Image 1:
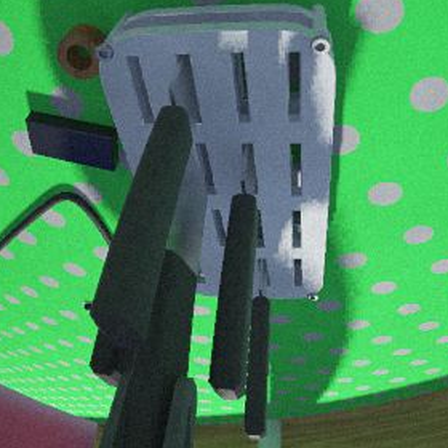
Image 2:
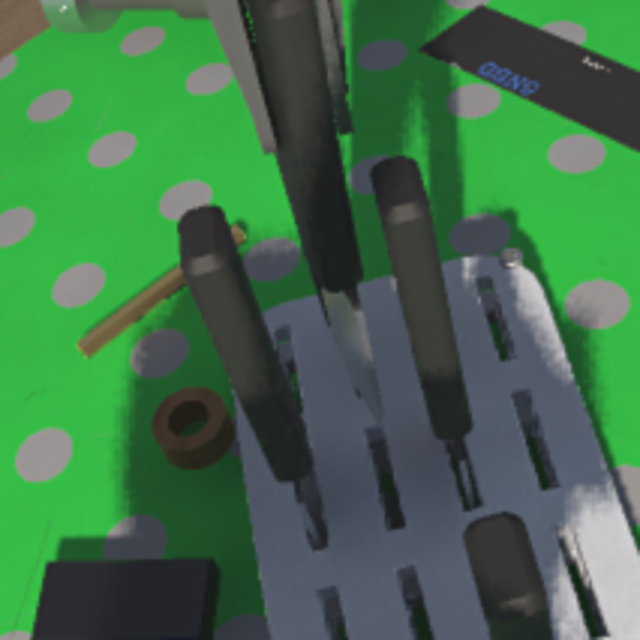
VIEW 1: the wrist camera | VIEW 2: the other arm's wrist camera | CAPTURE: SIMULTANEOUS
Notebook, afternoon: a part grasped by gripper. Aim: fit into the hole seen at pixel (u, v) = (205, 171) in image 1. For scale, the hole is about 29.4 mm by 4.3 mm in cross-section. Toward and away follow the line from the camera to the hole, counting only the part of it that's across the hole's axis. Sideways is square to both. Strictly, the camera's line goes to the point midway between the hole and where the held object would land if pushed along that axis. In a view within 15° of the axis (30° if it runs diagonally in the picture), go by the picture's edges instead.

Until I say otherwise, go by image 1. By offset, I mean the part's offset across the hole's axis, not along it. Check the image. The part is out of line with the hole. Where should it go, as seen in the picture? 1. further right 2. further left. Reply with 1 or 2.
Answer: 1
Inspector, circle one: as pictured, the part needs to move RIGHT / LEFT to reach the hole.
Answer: Right
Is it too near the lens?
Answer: Yes
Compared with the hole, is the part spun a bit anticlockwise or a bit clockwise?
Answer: anticlockwise
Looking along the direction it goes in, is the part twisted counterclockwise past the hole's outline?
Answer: Yes.
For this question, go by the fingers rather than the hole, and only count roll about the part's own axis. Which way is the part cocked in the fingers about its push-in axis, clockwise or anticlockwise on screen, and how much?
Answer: anticlockwise, 14°
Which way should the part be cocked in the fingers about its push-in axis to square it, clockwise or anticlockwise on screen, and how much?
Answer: clockwise, 14°
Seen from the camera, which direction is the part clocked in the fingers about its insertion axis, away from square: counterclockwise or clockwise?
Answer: counterclockwise
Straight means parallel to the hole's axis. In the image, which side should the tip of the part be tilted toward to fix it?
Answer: Right
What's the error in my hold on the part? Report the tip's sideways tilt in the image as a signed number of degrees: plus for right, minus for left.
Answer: -3°
